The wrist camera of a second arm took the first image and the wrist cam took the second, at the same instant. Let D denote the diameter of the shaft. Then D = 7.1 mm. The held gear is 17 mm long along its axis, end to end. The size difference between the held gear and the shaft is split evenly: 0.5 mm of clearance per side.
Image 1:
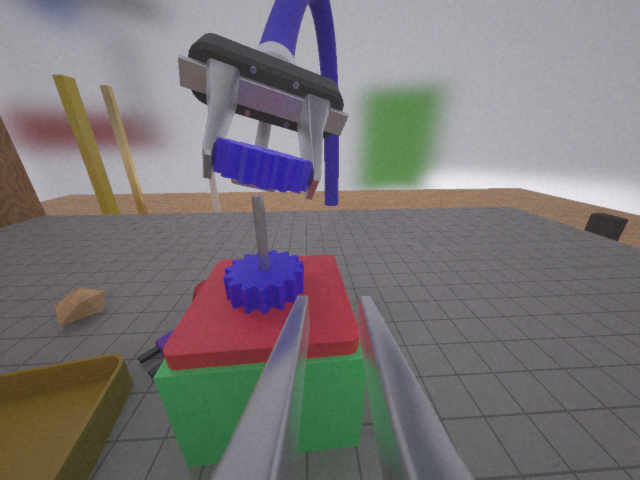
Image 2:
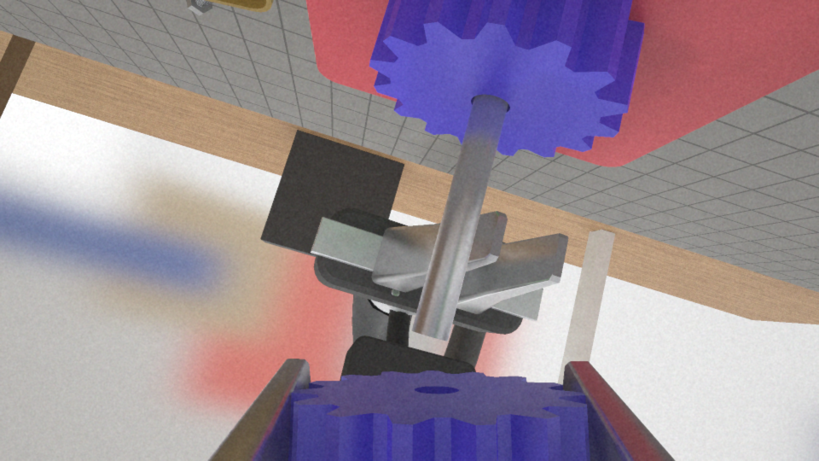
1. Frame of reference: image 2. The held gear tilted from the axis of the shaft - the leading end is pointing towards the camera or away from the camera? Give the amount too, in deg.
Towards, 2°
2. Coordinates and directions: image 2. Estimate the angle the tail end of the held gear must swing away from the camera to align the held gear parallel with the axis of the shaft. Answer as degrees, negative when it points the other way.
-2
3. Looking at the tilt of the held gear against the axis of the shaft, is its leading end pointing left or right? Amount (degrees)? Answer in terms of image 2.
Left, 15°
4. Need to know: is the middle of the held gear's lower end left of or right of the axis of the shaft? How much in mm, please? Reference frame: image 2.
Right, 3.7 mm
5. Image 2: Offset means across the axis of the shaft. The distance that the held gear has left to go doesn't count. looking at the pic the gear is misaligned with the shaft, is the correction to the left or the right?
to the left
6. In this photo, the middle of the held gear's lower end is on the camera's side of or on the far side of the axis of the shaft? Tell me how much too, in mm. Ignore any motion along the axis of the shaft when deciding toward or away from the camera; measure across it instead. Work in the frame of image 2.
Can't tell exactly from this view: somewhere between 7.0 mm to the camera's side and 5.0 mm to the far side. I'd look again from closer, or from another side.
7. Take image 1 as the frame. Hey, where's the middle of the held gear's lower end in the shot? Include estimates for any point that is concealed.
(262, 179)
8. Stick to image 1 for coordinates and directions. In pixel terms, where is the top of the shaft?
(257, 195)
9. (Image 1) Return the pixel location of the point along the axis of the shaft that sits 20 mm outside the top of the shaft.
(253, 159)
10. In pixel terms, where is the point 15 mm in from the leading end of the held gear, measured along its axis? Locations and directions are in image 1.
(267, 153)
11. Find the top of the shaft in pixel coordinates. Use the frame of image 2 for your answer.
(429, 335)
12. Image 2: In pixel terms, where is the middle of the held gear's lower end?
(436, 389)
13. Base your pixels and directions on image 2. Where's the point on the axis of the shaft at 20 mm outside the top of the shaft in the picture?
(400, 445)
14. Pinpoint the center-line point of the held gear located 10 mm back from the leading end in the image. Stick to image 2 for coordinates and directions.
(436, 448)
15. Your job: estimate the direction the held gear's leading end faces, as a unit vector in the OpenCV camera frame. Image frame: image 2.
[0.00, -0.99, 0.17]
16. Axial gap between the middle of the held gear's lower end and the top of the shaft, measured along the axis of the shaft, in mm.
8.9 mm
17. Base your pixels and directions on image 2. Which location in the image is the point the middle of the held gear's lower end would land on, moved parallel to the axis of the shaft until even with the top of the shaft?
(448, 341)
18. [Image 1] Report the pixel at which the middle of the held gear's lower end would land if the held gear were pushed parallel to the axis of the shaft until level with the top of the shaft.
(263, 194)
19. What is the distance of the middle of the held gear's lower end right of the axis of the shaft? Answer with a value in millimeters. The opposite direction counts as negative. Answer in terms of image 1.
3.7
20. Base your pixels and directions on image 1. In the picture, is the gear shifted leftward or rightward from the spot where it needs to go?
It's shifted rightward.
